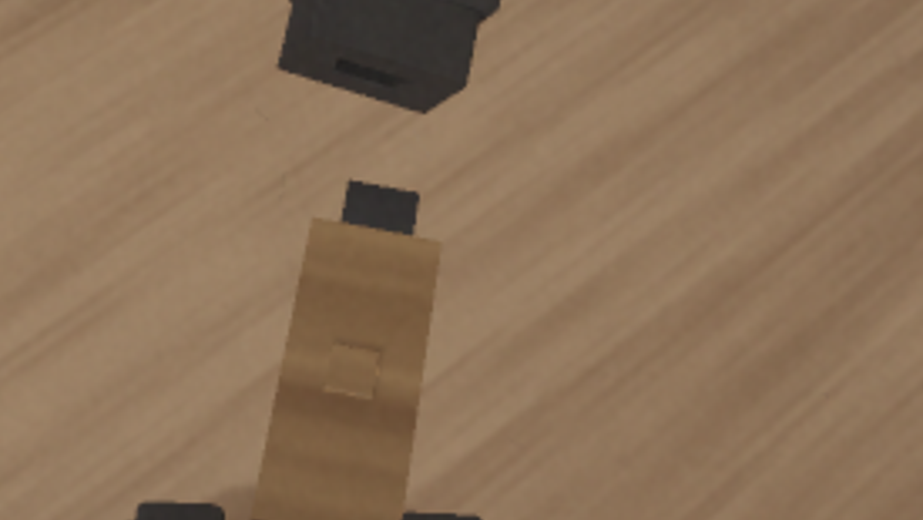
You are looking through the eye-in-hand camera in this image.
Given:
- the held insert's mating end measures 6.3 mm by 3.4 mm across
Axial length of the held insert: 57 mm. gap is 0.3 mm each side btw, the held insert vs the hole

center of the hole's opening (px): (369, 76)
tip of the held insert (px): (382, 195)
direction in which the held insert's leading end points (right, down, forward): [0.19, -0.75, 0.63]
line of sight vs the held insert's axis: 60°
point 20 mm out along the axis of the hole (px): (321, 293)
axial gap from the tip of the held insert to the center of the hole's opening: 0.0106 m
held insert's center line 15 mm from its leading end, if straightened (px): (346, 367)
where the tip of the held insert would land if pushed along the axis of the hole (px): (406, 82)
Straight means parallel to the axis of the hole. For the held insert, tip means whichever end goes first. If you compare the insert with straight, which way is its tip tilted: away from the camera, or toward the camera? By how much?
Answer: Away from the camera, 16 degrees
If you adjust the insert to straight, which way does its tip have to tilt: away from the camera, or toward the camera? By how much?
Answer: Toward the camera, 16 degrees
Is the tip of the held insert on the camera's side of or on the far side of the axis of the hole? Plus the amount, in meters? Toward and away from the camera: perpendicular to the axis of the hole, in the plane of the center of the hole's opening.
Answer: 0.0005 m to the camera's side
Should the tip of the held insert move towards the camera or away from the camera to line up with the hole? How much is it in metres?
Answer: 0.0005 m away
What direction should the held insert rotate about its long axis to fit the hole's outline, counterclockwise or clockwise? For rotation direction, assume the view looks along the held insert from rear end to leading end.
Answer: clockwise
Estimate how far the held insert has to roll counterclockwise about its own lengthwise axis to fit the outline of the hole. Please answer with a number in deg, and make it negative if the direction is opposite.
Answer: -16
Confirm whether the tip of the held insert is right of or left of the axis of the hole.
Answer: right
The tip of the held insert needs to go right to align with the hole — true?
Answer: no
